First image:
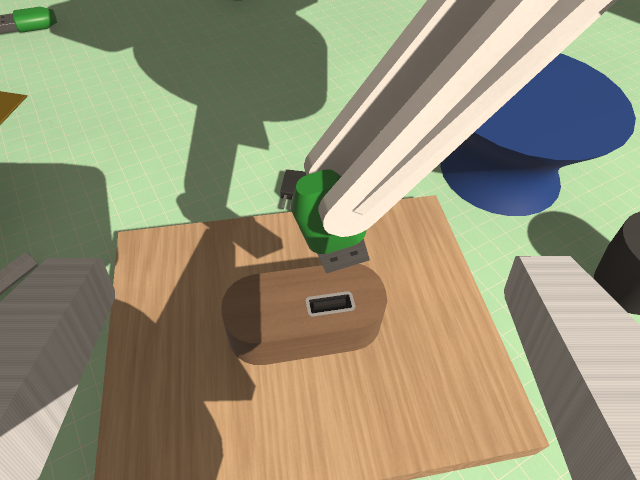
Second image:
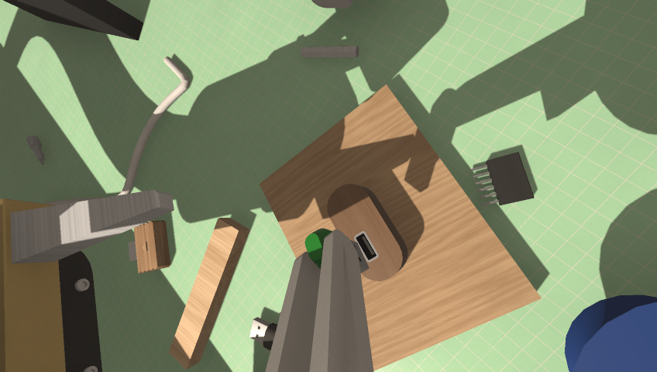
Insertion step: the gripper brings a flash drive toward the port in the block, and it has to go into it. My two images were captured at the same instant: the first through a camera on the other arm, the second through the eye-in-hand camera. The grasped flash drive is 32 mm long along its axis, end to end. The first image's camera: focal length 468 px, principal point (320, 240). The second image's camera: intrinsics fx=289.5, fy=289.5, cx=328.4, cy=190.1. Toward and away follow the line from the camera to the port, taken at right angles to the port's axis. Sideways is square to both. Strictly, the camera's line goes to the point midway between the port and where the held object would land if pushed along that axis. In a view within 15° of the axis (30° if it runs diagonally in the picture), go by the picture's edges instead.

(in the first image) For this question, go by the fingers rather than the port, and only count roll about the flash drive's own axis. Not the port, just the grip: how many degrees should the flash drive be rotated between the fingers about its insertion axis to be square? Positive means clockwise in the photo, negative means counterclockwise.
-3°

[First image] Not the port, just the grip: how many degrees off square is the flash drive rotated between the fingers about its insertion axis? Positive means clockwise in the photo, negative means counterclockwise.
3°

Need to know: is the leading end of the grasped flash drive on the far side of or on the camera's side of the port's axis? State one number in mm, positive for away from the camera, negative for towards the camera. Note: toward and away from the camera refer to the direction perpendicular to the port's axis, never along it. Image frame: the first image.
2

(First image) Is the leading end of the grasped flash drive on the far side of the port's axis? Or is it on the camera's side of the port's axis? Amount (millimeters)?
Far side, 2 mm

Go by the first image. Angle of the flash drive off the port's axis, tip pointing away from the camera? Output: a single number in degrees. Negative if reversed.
6

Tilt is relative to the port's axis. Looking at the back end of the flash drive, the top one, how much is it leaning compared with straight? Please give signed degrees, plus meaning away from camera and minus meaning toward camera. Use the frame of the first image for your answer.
-6°

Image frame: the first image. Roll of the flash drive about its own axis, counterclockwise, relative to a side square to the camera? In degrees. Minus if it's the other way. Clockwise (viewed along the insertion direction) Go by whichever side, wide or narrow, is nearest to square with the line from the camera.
-4

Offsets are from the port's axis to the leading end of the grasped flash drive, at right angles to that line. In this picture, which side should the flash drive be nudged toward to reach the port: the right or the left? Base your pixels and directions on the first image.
It should be nudged toward the left.

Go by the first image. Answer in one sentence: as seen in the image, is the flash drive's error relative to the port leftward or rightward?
Its error is rightward.

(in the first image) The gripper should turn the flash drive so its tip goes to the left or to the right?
So the tip goes to the left.

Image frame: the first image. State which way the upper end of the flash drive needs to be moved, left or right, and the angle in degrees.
Right, 15 degrees
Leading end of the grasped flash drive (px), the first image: (346, 260)
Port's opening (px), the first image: (330, 303)
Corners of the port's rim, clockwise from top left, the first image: (308, 299), (348, 294), (352, 307), (311, 313)
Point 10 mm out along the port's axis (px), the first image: (332, 285)
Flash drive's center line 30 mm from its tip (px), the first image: (319, 189)
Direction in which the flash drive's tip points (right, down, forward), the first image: [0.24, 0.54, 0.81]
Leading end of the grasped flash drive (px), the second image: (359, 257)
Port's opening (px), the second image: (366, 246)
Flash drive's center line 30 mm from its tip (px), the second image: (317, 247)
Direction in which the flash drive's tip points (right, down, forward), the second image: [0.53, 0.29, 0.79]
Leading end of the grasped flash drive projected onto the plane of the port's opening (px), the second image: (371, 251)
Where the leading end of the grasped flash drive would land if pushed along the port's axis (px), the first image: (341, 298)

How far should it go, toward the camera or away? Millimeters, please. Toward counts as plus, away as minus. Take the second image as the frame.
-2 mm

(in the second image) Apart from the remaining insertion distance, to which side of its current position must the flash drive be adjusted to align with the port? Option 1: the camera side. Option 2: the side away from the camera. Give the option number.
2
